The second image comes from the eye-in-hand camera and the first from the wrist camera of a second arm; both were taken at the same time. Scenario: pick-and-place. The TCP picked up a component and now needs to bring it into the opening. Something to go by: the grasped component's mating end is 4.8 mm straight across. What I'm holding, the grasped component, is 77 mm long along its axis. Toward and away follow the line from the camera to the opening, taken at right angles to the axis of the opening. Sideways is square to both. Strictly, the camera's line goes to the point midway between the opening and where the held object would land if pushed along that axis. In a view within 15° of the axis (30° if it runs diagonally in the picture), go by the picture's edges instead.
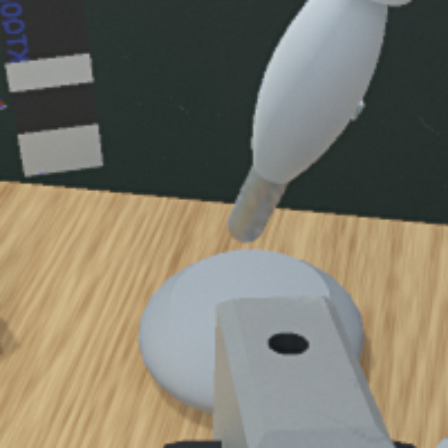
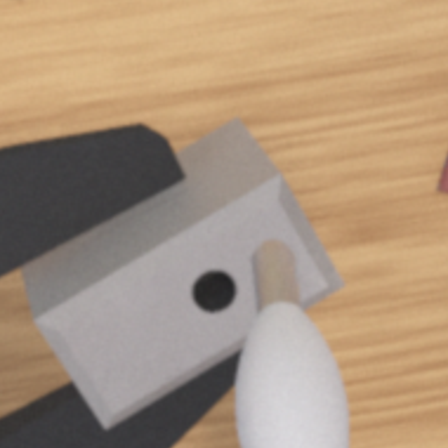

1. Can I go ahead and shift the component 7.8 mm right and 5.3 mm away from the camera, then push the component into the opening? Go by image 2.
No. That move goes the wrong way. Swing the component's tail end 16° right and 17° towards the camera, pivoting on its tip. Shift the component 7.8 mm left and 5.3 mm away from the camera. Then guide it straight in.
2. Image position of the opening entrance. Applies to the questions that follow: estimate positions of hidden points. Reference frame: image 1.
(288, 343)
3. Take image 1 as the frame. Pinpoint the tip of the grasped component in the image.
(241, 233)
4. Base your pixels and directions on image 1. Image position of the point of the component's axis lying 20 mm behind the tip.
(301, 110)
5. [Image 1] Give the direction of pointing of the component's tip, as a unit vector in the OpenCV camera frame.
[-0.31, 0.70, 0.65]
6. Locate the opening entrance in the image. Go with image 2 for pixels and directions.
(214, 291)
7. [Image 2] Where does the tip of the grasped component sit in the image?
(272, 251)
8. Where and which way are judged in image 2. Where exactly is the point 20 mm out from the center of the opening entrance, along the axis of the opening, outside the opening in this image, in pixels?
(247, 354)
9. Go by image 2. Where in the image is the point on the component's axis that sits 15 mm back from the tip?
(284, 347)
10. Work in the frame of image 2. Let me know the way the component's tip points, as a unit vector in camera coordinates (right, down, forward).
[-0.11, -0.64, 0.76]
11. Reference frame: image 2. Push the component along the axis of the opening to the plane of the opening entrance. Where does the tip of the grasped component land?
(251, 219)
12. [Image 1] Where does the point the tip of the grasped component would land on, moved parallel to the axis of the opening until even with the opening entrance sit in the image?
(238, 313)
